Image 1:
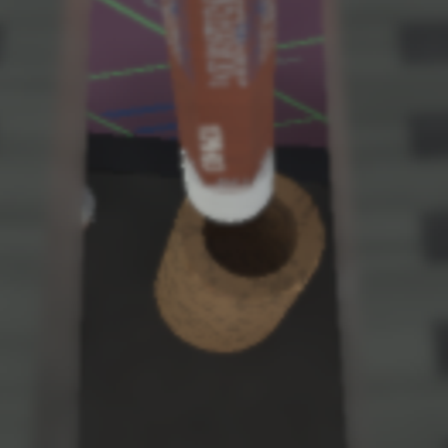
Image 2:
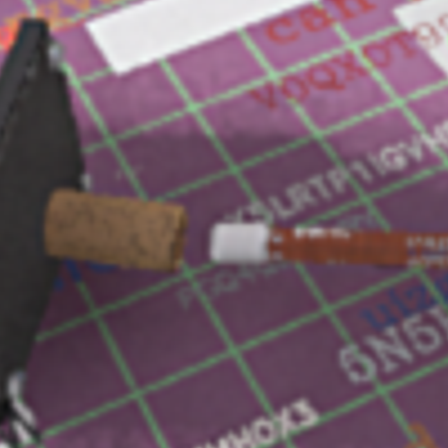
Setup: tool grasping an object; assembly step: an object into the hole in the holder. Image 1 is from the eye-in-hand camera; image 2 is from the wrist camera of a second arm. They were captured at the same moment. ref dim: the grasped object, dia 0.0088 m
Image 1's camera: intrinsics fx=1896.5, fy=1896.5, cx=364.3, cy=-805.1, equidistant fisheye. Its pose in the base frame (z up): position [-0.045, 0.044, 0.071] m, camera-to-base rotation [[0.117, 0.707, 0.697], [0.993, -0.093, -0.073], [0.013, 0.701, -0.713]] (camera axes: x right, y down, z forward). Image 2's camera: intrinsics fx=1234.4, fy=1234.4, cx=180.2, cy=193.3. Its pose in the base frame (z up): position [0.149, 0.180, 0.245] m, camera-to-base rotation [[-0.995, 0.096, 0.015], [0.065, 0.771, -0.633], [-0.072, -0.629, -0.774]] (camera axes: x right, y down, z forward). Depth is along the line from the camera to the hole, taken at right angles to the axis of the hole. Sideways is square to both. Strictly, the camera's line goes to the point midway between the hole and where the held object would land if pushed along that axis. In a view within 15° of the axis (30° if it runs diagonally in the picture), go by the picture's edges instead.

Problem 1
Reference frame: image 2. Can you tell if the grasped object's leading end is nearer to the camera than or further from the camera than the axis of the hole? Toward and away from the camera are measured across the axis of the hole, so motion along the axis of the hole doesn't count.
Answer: further
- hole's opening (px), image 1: [250, 233]
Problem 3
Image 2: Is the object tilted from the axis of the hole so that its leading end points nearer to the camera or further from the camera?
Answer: nearer
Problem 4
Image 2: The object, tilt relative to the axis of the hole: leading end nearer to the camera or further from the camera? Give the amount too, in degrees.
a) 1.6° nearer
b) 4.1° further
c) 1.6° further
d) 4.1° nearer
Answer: d
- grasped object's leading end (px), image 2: [213, 242]
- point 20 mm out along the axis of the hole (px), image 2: [266, 251]
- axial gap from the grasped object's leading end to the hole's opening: 7.1 mm
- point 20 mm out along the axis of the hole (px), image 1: [274, 185]
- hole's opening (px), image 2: [180, 239]
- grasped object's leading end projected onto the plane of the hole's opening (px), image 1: [222, 200]
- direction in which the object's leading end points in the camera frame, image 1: [-0.05, 0.71, 0.70]
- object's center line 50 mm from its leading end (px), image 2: [433, 250]
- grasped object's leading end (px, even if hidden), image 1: [229, 184]
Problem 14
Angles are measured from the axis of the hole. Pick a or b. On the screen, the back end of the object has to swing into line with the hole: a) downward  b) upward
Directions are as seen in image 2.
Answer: a
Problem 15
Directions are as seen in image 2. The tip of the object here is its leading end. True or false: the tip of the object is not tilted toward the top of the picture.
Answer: True
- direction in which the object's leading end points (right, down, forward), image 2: [-0.99, -0.03, 0.12]
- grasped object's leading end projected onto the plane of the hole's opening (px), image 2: [183, 238]
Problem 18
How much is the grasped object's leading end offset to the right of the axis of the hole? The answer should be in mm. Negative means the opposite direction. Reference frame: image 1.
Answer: -4.1
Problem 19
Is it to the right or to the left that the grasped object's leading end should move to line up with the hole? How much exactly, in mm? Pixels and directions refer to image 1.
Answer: right, 4.1 mm
